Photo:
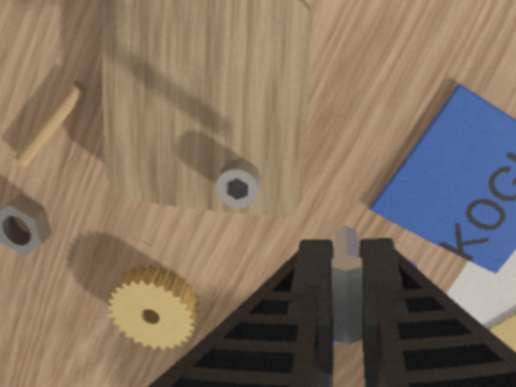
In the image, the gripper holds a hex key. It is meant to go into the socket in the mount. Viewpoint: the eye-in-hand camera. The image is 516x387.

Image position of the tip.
(346, 235)

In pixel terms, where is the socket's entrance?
(237, 189)

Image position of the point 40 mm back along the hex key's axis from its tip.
(347, 331)

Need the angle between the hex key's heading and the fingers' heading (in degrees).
0°

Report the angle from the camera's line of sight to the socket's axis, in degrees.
26°

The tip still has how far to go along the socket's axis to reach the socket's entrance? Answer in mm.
12 mm

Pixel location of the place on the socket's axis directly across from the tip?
(230, 209)

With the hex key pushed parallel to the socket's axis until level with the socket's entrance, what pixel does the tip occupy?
(343, 213)

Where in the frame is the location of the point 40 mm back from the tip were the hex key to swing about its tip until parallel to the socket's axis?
(357, 341)

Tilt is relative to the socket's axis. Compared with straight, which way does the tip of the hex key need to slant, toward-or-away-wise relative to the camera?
Toward the camera

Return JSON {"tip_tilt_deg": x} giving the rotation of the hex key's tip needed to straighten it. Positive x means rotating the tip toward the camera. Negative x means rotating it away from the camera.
{"tip_tilt_deg": 3}

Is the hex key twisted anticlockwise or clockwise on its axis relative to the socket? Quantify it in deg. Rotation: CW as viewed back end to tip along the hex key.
anticlockwise, 5°

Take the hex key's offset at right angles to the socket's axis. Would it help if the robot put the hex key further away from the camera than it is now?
No

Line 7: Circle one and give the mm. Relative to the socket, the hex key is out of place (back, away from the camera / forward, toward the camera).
Back, away from the camera, 4 mm

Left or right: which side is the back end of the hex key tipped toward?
Left

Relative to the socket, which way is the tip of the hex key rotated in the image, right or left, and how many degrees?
Right, 3 degrees

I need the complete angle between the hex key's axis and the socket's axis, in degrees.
4°
